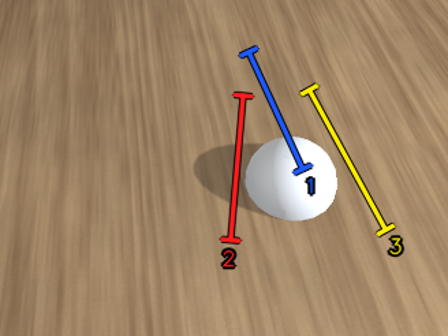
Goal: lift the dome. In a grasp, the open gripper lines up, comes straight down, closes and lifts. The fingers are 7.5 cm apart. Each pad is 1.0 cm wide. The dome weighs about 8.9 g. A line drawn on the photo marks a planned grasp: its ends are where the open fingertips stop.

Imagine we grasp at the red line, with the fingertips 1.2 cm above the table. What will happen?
The fingers miss it, and close on air.
